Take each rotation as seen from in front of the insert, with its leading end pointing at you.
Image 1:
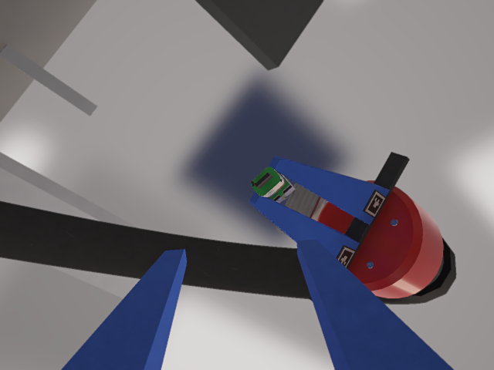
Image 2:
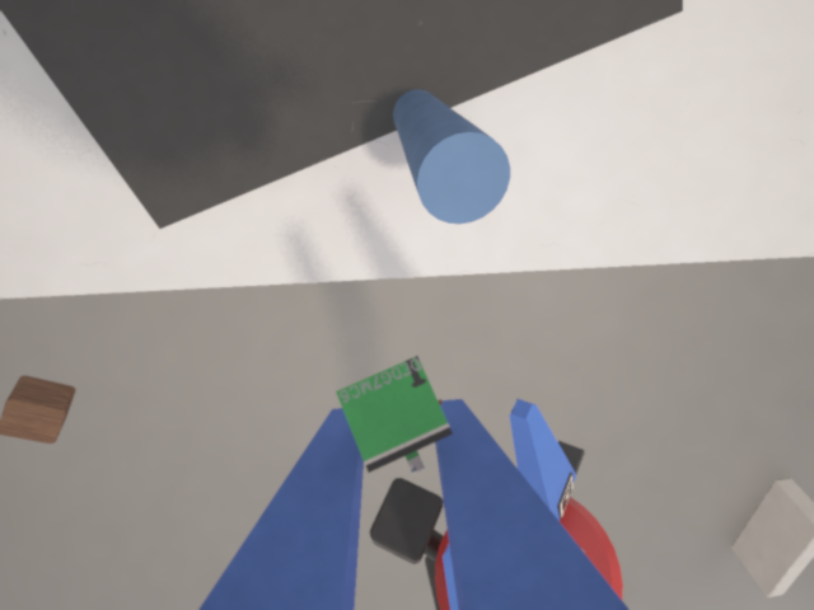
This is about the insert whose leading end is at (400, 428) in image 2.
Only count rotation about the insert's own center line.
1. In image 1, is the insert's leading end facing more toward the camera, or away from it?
toward
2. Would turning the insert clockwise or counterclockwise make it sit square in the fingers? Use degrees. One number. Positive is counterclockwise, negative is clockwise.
20
